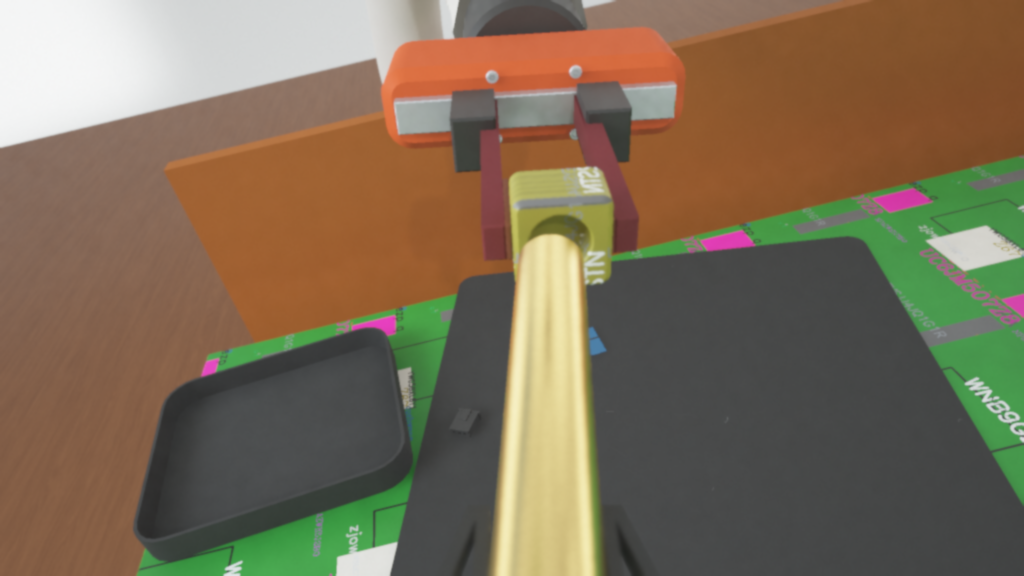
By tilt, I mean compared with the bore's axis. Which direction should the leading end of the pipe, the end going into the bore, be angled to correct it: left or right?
left

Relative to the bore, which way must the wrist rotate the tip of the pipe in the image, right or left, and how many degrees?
Left, 5 degrees

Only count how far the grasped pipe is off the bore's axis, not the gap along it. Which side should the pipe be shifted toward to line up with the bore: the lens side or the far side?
the far side

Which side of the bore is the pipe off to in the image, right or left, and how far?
Left, 3.4 mm

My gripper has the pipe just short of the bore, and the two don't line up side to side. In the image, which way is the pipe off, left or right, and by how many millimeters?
Left, 3.4 mm

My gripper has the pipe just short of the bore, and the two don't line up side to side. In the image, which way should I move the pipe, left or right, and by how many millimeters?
Right, 3.4 mm

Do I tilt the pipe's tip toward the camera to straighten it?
Yes.

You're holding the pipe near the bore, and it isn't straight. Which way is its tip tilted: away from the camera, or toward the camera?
away
